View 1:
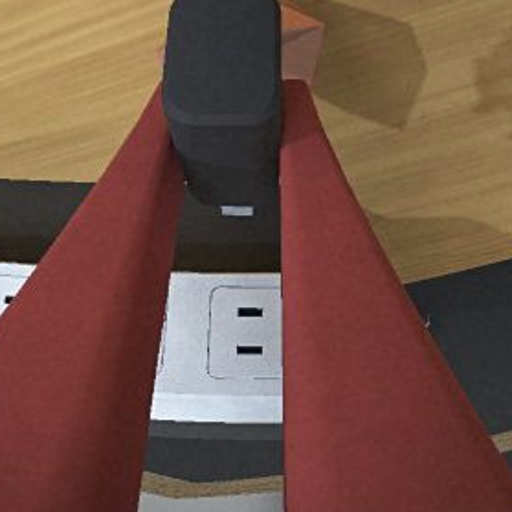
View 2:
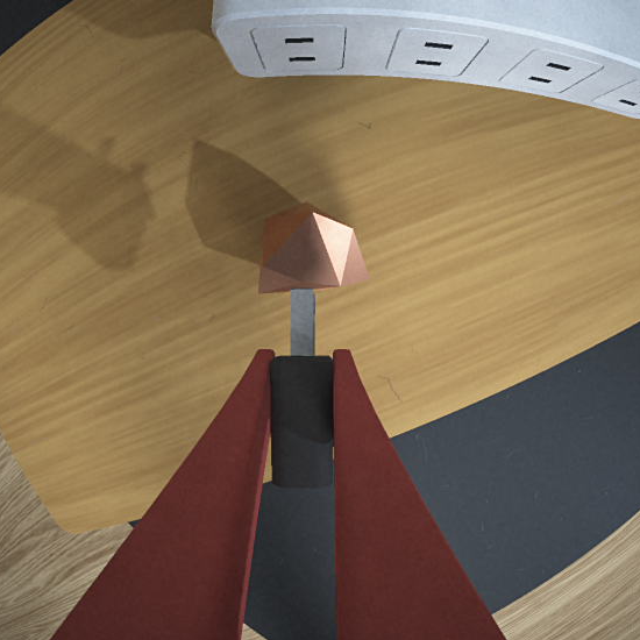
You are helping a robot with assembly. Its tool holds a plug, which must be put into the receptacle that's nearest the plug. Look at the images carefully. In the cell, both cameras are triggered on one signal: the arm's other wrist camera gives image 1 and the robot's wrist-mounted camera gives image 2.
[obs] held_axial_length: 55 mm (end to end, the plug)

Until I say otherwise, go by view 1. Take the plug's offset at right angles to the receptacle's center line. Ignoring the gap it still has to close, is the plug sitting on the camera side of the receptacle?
No
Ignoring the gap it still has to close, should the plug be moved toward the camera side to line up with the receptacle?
Yes
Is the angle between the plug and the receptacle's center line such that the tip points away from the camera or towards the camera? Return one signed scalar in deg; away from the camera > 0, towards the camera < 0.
14
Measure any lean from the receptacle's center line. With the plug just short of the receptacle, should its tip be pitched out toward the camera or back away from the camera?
Out toward the camera
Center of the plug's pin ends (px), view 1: [238, 184]
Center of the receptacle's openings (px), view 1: [249, 331]
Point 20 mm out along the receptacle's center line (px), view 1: [247, 304]
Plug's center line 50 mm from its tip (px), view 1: [224, 64]
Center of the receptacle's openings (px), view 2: [300, 50]
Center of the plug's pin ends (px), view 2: [303, 291]
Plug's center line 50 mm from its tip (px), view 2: [303, 462]
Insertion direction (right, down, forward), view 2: [-0.01, -0.98, -0.22]
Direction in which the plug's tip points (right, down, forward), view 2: [0.00, -1.00, 0.02]
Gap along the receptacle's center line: 71 mm
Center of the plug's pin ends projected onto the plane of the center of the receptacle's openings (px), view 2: [302, 57]
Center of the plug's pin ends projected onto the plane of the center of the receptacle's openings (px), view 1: [249, 314]
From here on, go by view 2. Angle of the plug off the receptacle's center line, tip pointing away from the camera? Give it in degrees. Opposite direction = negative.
14
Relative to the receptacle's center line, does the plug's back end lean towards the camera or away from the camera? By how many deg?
Towards, 14°
